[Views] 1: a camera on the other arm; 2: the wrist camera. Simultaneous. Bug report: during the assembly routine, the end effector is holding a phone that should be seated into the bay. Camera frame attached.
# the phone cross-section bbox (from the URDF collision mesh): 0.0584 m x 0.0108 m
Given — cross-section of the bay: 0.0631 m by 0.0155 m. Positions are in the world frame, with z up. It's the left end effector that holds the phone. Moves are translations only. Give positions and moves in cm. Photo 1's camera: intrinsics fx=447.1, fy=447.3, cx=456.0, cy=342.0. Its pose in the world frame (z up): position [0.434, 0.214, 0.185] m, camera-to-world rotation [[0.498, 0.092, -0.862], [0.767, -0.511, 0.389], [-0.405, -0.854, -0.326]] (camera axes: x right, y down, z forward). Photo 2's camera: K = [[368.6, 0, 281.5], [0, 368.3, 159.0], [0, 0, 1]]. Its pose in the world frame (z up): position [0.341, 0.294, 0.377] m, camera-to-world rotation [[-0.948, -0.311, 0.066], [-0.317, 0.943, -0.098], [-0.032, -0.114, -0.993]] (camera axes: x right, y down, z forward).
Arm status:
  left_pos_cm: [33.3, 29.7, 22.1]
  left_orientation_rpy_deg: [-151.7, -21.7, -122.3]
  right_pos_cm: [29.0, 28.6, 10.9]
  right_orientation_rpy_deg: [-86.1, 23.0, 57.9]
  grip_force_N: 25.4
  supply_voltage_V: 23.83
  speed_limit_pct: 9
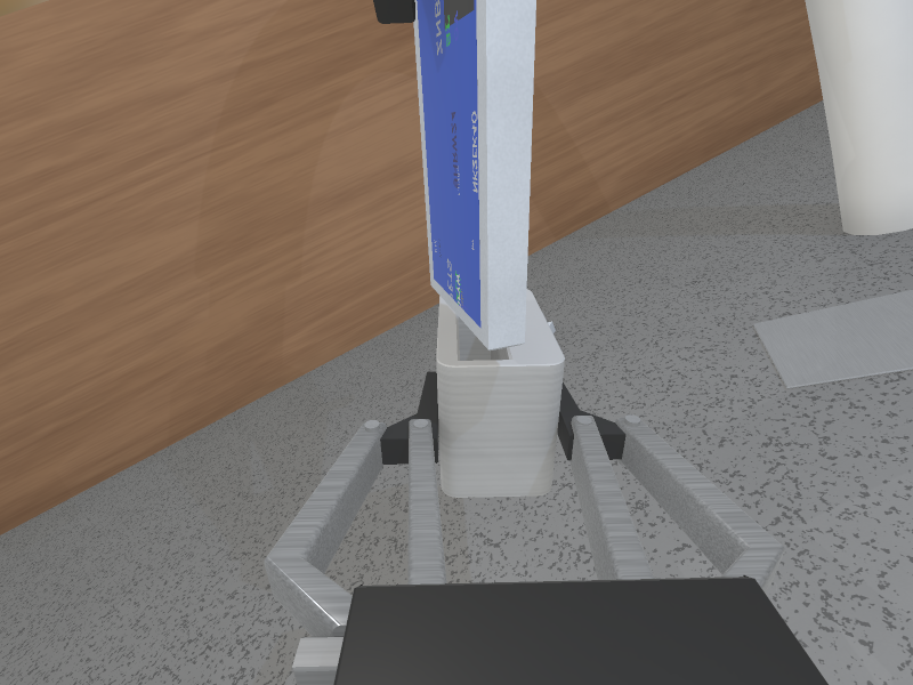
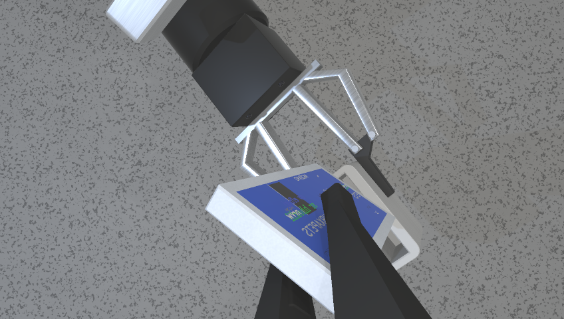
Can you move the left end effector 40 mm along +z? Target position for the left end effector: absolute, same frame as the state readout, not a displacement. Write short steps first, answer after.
Now at [33.3, 29.7, 22.1]
Move by [0.0, 0.0, 4.0]
x: 33.3 + 0.0 = 33.3
y: 29.7 + 0.0 = 29.7
z: 22.1 + 4.0 = 26.1
Answer: [33.3, 29.7, 26.1]

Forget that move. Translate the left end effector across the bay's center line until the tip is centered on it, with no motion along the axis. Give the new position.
[32.0, 31.0, 22.1]
